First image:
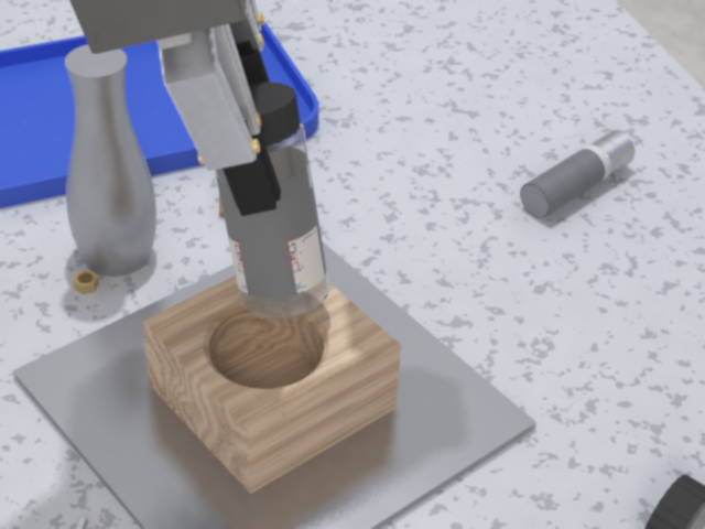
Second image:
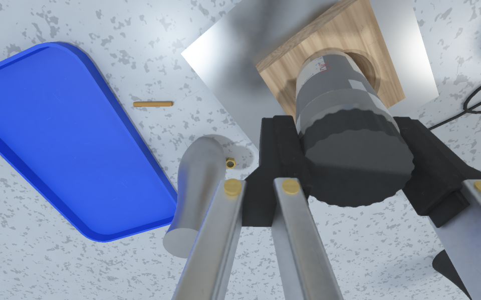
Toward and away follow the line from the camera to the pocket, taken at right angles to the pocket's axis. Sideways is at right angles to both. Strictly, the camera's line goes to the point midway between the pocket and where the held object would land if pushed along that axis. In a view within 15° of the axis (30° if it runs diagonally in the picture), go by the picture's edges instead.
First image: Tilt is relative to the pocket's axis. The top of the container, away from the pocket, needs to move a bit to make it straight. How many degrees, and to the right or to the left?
9° to the right
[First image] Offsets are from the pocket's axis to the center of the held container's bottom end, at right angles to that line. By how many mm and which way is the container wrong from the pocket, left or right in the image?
7.6 mm right
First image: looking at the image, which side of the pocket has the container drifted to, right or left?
right
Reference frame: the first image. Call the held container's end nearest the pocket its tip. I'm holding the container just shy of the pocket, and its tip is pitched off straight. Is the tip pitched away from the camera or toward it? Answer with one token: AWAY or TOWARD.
TOWARD
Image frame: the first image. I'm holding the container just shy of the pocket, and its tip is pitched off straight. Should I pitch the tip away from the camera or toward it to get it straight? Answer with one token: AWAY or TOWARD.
AWAY
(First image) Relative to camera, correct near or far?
Near
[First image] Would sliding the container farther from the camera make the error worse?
Yes
